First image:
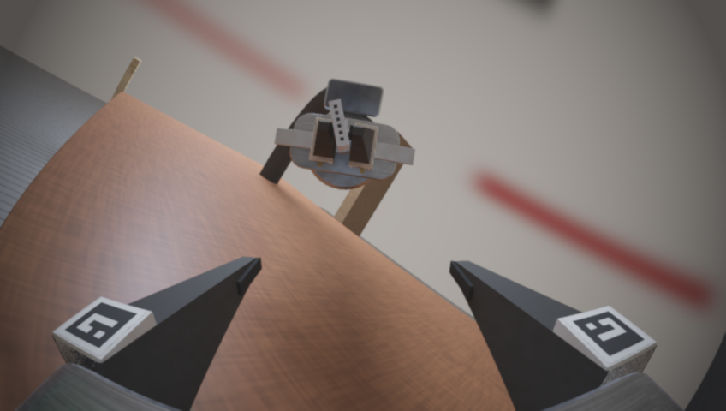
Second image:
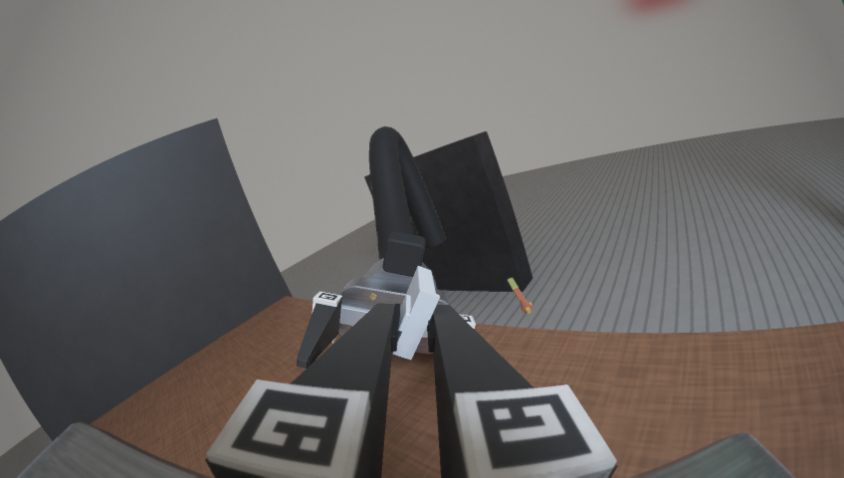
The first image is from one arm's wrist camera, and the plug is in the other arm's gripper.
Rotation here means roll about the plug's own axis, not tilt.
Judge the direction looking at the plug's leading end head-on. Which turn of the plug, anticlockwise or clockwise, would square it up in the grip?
clockwise
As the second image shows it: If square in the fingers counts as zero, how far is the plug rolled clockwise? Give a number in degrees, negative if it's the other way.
21
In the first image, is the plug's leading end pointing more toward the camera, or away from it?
toward
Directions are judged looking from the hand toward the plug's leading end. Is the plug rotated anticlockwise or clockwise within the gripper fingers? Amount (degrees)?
clockwise, 21°
